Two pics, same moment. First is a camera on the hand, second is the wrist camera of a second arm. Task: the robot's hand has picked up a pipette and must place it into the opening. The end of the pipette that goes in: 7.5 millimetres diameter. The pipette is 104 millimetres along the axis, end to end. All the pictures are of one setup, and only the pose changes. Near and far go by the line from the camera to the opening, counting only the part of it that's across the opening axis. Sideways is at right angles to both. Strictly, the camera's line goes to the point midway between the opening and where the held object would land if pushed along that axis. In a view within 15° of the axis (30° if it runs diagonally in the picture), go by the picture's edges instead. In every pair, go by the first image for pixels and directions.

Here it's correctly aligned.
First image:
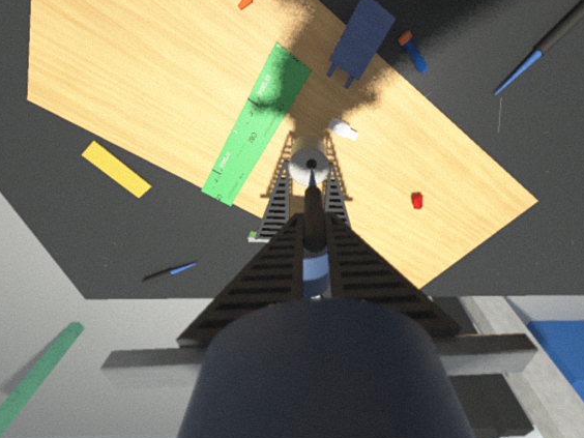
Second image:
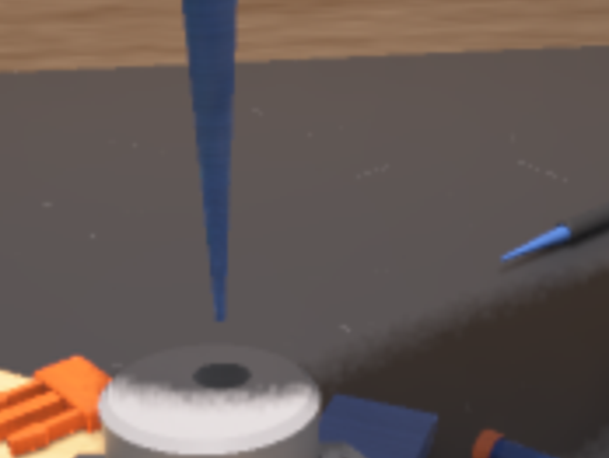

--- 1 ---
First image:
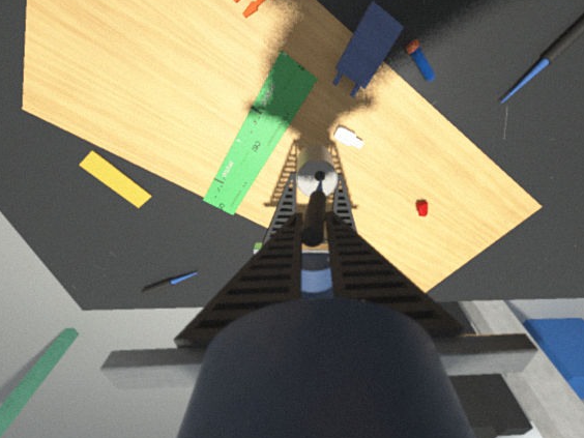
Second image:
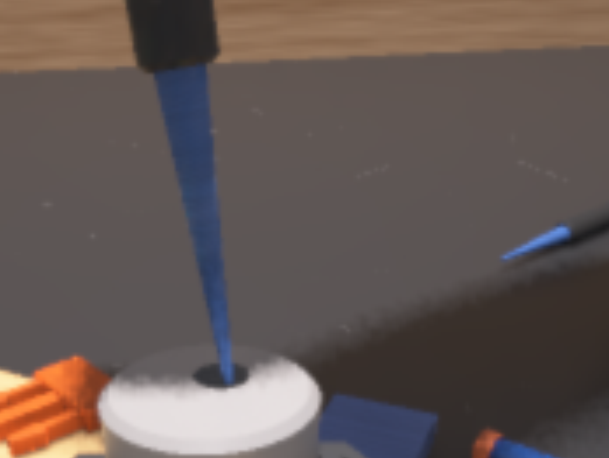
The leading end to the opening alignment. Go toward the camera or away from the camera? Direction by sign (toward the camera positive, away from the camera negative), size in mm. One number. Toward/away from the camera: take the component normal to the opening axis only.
+3

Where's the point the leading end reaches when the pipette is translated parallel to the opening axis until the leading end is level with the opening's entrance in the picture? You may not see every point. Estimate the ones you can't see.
(321, 179)

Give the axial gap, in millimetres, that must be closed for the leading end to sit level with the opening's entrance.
0 mm

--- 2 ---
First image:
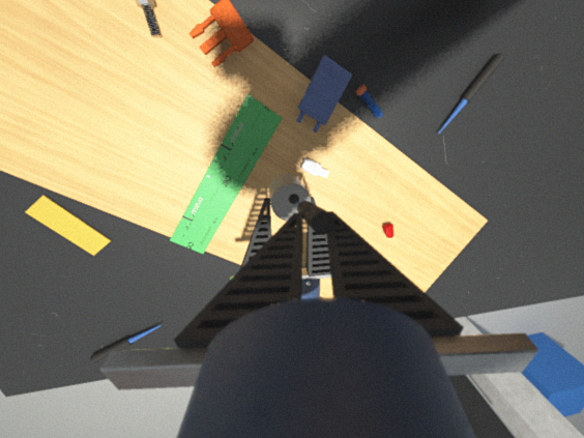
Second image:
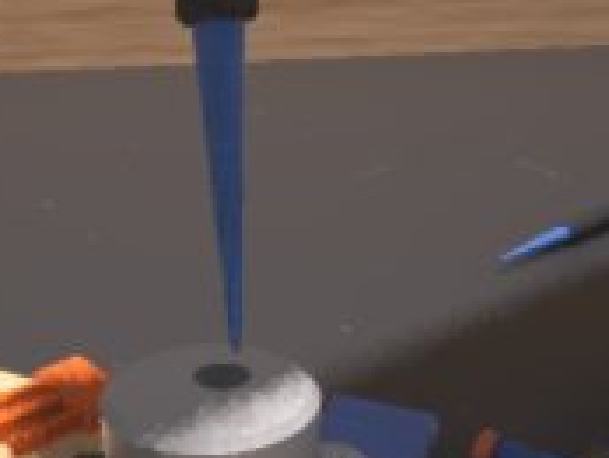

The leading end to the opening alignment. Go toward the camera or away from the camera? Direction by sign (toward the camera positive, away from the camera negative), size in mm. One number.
+3

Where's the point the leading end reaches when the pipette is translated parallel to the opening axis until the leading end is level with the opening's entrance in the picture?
(296, 200)

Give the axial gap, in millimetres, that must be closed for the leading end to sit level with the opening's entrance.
5 mm

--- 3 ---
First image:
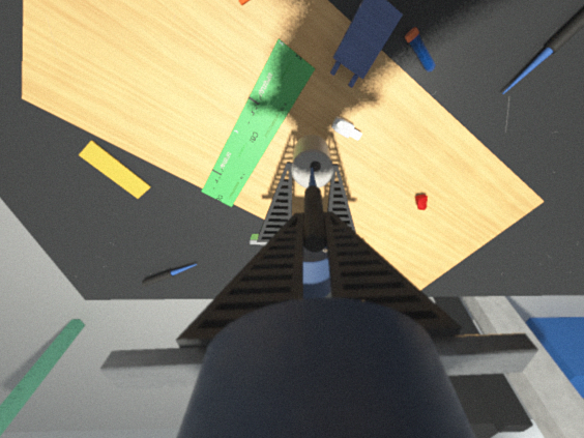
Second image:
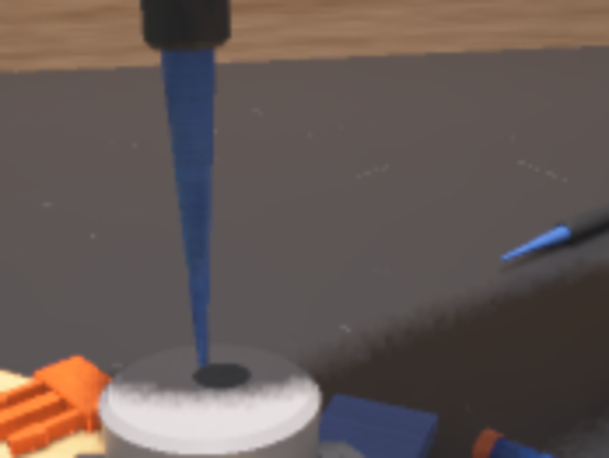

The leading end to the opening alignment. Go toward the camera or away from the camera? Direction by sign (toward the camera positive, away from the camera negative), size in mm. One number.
0

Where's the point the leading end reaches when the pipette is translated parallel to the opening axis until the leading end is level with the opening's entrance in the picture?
(311, 167)

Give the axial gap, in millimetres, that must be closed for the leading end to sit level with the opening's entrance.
3 mm

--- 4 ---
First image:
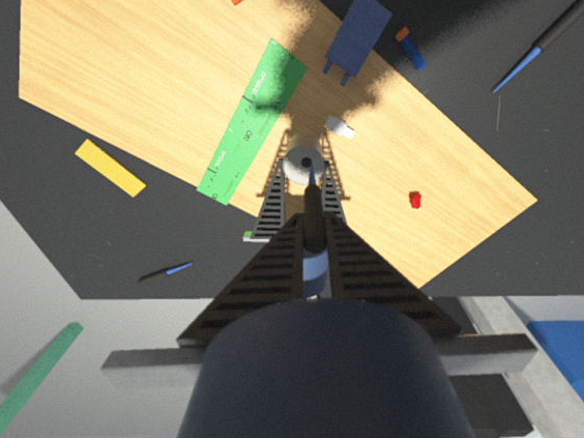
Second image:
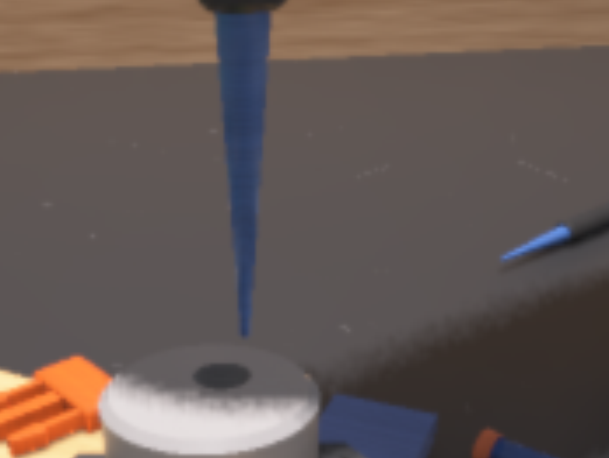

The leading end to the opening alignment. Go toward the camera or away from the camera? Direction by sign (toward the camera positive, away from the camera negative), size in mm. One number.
0

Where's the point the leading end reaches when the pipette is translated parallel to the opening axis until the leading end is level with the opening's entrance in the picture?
(311, 162)

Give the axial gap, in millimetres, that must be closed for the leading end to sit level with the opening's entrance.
7 mm
